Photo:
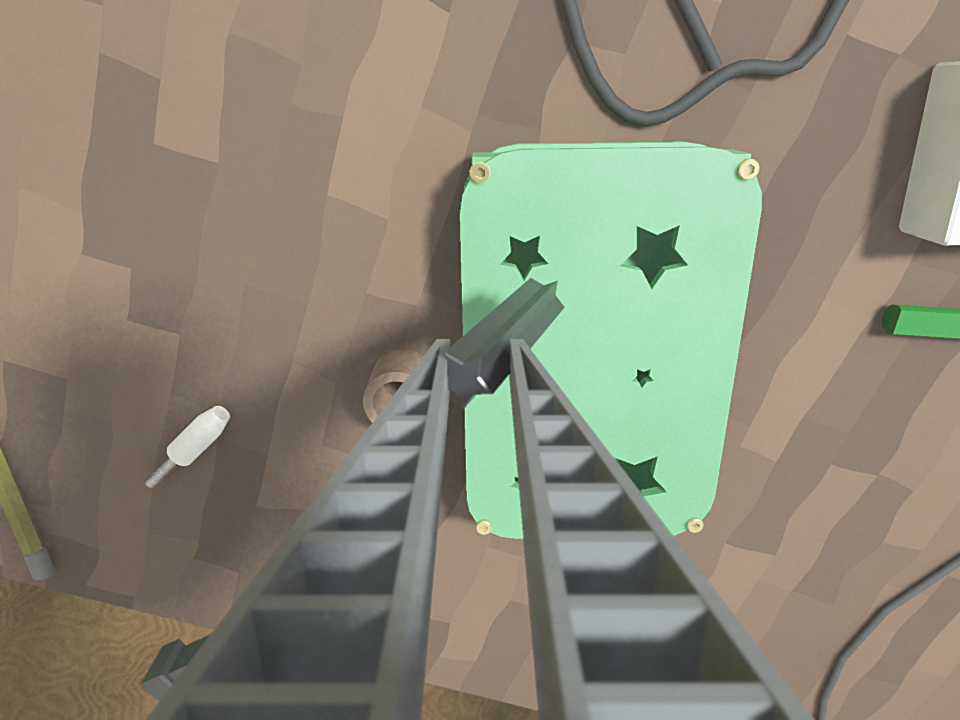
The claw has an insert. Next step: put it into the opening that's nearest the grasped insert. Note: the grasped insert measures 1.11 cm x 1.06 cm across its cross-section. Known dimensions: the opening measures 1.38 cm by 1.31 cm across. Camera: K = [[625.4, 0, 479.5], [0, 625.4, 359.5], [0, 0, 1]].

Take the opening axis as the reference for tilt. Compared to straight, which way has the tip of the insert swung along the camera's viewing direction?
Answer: Away from the camera
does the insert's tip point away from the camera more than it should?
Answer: yes
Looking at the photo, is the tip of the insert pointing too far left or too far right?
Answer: It's pointing too far right.
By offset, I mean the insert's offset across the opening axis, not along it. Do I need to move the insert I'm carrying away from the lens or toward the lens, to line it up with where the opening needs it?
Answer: I need to move it toward the lens.
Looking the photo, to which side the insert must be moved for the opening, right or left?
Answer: Left
